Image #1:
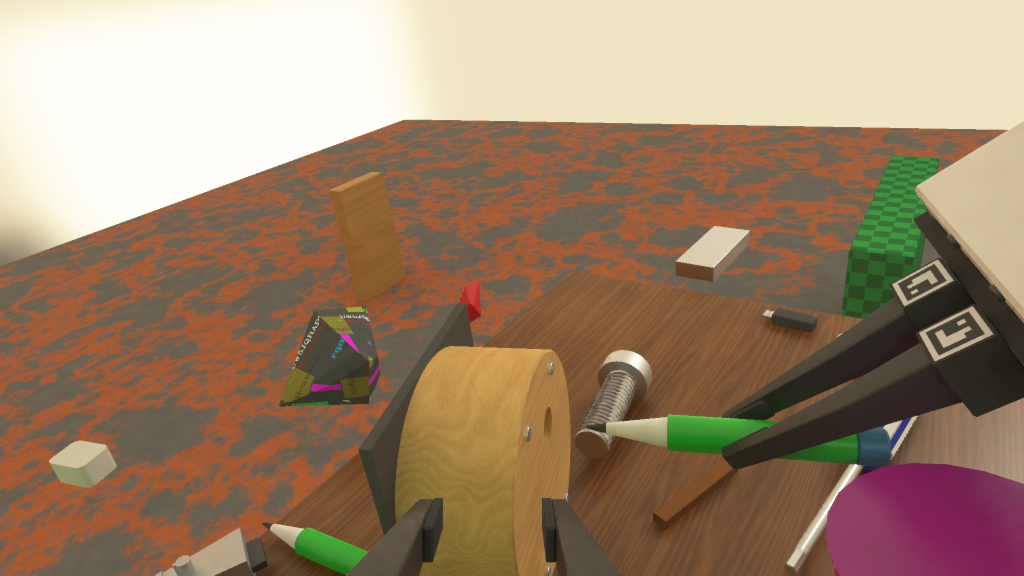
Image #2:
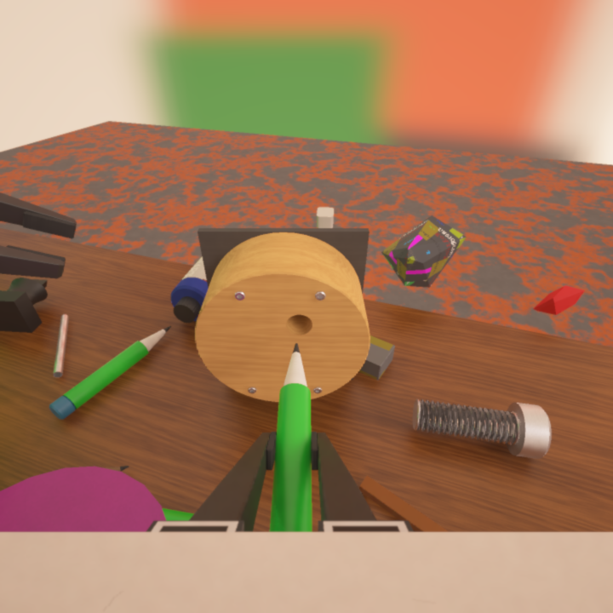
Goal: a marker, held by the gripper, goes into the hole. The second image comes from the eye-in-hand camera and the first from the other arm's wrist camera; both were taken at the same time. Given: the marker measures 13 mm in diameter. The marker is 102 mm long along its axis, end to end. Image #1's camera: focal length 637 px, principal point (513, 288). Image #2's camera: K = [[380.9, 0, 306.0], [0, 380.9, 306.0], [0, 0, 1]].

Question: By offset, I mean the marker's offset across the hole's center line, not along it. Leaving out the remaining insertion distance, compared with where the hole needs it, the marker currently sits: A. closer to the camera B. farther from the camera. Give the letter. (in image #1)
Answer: A
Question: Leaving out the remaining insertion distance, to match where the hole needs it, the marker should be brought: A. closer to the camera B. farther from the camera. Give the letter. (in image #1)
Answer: B
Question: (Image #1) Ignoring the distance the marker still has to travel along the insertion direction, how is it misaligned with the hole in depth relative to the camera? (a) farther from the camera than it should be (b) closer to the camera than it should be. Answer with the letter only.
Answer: b
